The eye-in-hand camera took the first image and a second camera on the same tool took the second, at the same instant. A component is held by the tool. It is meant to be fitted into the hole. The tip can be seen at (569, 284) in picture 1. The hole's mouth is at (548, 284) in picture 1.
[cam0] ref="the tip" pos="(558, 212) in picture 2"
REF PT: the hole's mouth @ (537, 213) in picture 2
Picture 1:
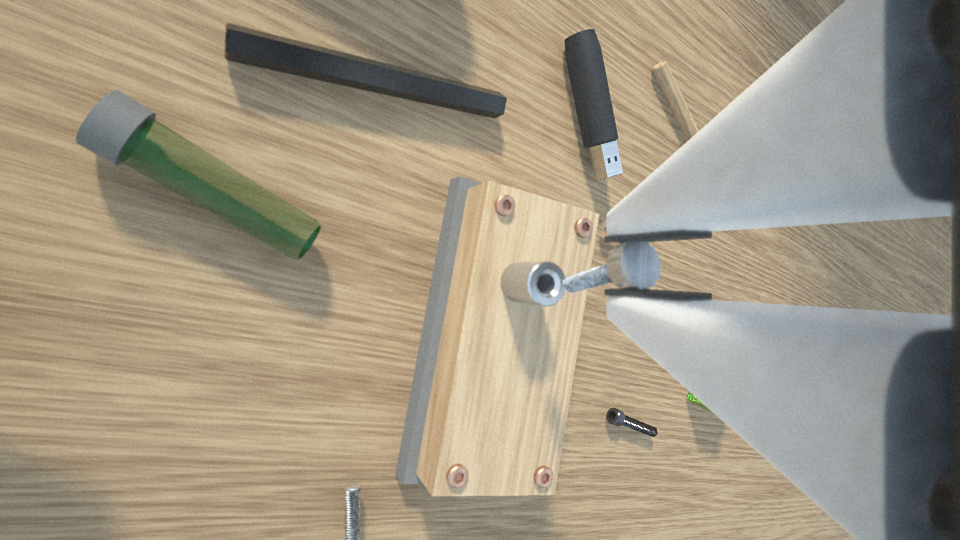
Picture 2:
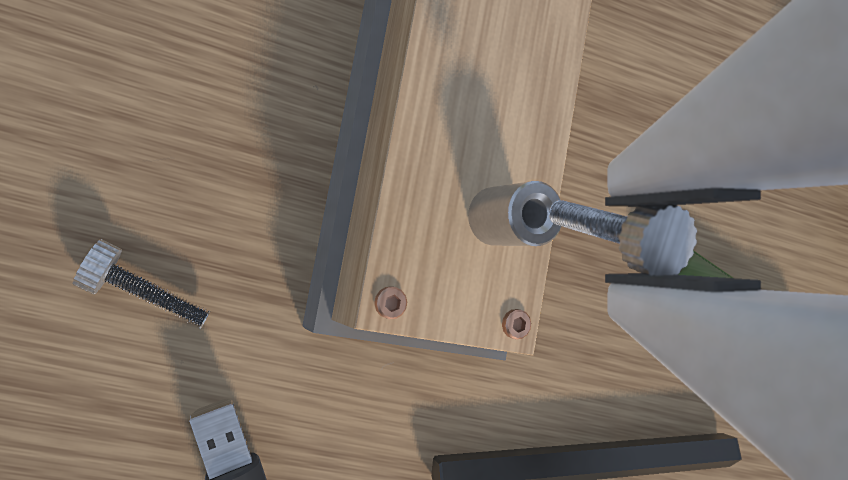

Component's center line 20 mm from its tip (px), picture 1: (627, 267)
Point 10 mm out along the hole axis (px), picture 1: (572, 285)
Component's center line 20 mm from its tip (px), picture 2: (648, 237)
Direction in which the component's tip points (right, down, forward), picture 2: [-0.42, -0.20, 0.88]
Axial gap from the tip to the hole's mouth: 7.5 mm
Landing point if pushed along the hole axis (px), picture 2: (532, 213)
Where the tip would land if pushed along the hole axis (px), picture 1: (551, 283)
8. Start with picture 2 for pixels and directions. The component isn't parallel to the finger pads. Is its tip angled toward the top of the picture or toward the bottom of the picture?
Up
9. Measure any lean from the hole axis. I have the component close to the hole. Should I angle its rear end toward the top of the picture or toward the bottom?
Top
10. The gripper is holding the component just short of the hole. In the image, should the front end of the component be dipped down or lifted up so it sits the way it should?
down
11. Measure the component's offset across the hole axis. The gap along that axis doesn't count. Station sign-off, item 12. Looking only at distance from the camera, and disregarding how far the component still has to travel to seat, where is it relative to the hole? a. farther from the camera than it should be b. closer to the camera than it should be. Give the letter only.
b
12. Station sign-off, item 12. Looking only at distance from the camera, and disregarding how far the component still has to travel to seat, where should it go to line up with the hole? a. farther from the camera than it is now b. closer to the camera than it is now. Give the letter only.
a
